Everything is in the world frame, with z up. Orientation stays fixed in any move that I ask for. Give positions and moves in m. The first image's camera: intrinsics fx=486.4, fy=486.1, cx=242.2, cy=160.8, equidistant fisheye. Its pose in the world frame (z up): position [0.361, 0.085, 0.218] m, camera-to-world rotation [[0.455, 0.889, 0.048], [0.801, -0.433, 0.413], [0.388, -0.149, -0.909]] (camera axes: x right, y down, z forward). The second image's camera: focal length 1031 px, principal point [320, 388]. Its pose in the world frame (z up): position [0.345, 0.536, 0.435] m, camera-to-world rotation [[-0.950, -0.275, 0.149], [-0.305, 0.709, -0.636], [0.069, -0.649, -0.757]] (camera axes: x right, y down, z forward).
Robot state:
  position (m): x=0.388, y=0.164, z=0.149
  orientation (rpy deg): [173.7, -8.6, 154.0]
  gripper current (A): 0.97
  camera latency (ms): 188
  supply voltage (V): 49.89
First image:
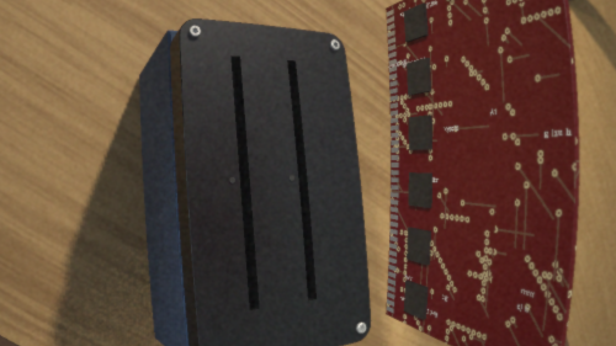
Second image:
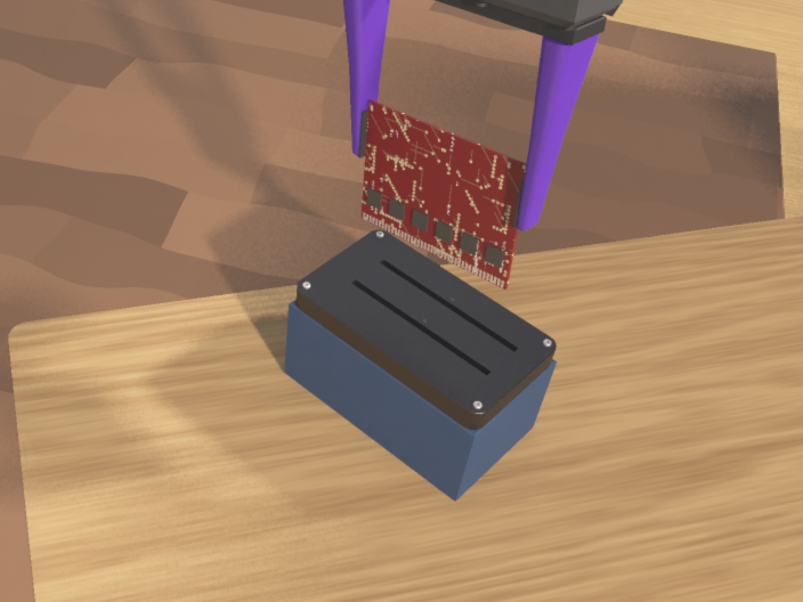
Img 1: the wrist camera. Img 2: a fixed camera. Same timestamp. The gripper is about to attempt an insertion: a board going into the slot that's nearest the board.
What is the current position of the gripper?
x=0.388, y=0.164, z=0.149
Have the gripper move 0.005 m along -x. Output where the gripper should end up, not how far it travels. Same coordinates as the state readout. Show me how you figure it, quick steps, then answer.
Now at x=0.388, y=0.164, z=0.149
Move by x=-0.005, y=0.000, z=0.000
x: 0.388 - 0.005 = 0.383
y: 0.164 + 0.000 = 0.164
z: 0.149 + 0.000 = 0.149
Answer: x=0.383, y=0.164, z=0.149
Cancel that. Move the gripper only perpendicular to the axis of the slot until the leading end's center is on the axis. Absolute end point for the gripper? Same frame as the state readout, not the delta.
x=0.386, y=0.164, z=0.149
